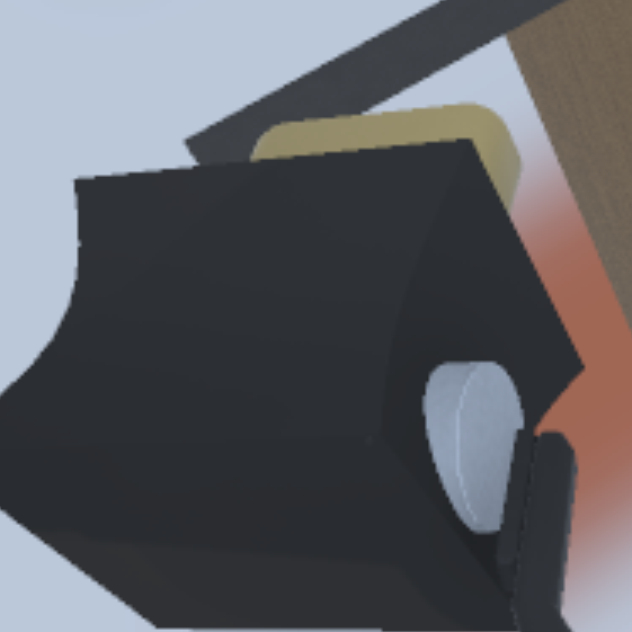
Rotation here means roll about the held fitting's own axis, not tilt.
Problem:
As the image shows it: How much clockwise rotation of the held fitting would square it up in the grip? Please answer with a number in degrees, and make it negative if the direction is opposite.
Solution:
11
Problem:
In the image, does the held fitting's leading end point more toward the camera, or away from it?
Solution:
away
